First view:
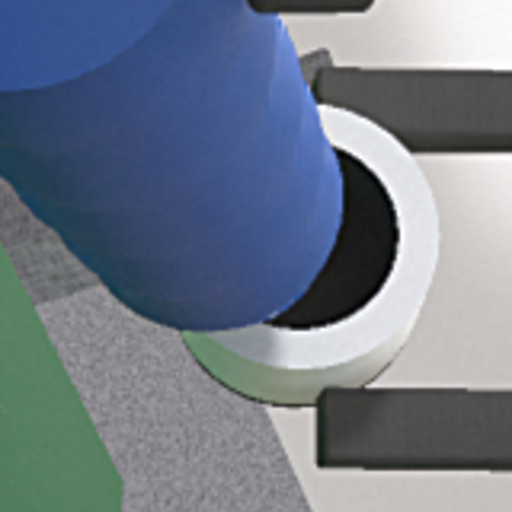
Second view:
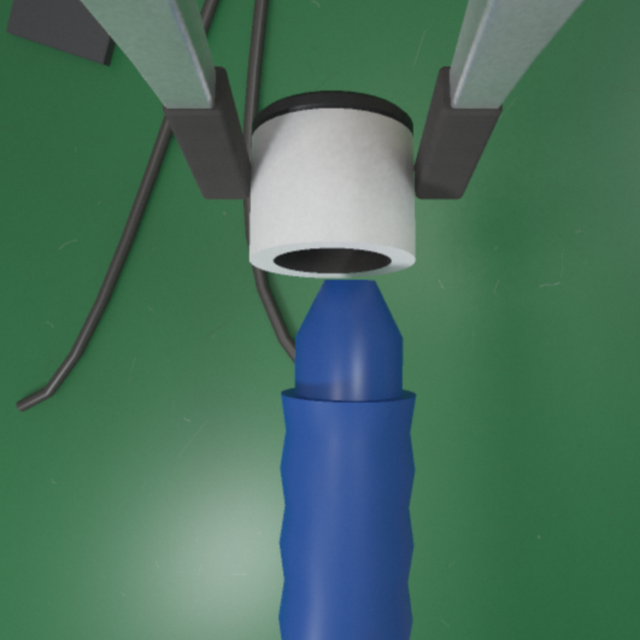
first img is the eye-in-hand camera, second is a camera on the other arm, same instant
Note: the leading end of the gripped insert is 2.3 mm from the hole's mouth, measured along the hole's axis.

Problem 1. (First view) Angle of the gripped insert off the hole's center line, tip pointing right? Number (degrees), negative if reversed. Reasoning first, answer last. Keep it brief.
Tip at (244, 258)
50 mm back along its center line: (145, 103)
If it were straight, that would be at (243, 105)
The difference has a component of 98.5 px left
At about 12.35 px/mm, that's 98.5 / 12.35 = 8.0 mm
Its rear end leans asin(8.0 / 50) = 9° that way, so its tip points right
=> 9

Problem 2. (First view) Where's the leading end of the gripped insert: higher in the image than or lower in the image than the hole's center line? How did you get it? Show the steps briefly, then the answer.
Tip at (244, 258), hole at (299, 234)
Gap along the axis ≈ 2.3 mm
Pushed straight in, it lands at (244, 264)
Its miss has a component of 28.7 px toward the bottom of the picture
Scale that way ≈ 8.86 px/mm
Offset = 28.7 / 8.86 = 3.2 mm
=> lower

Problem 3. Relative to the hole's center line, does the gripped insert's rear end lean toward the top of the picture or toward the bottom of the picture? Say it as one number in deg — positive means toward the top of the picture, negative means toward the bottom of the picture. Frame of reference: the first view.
1

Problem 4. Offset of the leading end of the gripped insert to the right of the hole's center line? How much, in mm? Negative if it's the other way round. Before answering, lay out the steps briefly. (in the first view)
Tip at (244, 258), hole at (299, 234)
Gap along the axis ≈ 2.3 mm
Pushed straight in, it lands at (244, 264)
Its miss has a component of 55.3 px left
Scale that way ≈ 9.26 px/mm
Offset = 55.3 / 9.26 = 6.0 mm
=> -6.0
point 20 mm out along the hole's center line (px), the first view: (304, 180)
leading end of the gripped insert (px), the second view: (349, 280)
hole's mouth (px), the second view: (332, 261)
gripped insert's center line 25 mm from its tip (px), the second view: (348, 411)
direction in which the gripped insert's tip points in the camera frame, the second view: [0.01, -1.00, -0.02]
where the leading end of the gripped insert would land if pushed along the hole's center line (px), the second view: (349, 268)
